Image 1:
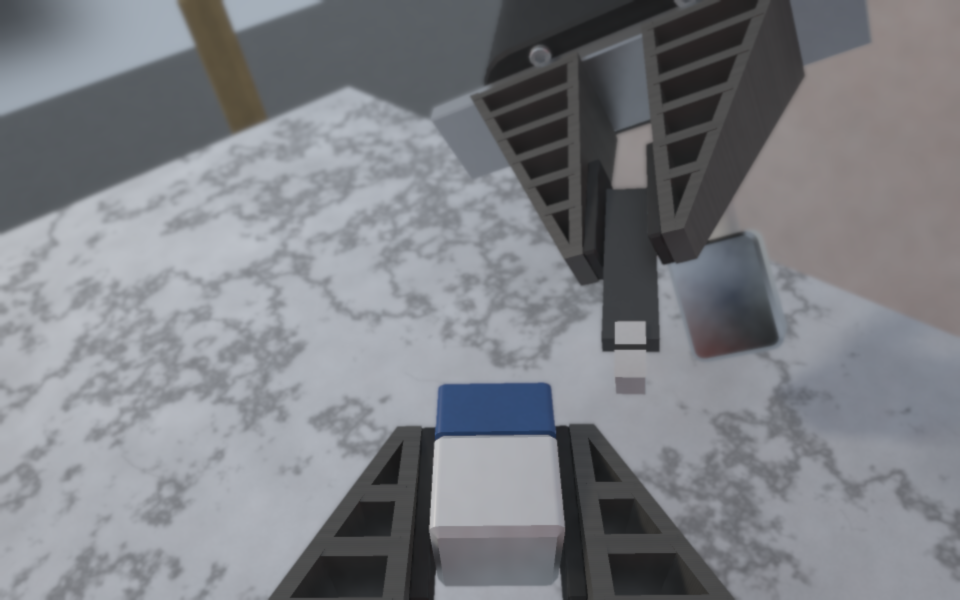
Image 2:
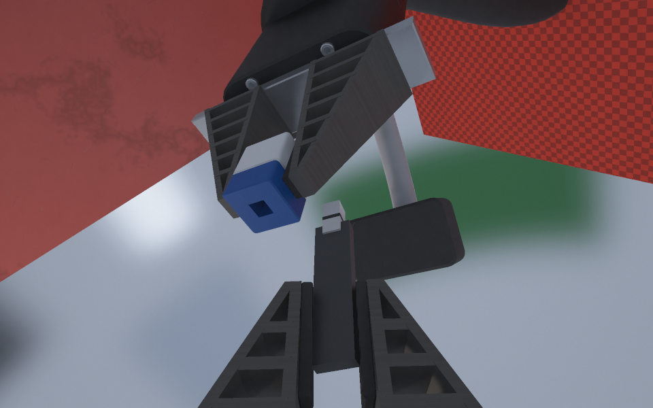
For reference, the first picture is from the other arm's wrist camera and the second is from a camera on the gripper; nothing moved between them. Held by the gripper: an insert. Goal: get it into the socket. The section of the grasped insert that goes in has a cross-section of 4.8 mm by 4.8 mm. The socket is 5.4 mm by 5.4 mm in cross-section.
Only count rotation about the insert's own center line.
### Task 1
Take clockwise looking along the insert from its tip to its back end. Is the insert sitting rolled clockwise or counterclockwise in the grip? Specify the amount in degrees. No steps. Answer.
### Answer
18° clockwise
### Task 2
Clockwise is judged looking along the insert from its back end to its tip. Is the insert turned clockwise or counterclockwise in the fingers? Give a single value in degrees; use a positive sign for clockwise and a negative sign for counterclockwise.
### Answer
-18
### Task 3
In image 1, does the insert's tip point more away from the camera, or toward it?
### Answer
Toward
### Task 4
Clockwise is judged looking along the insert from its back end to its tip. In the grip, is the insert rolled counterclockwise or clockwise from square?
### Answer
Counterclockwise
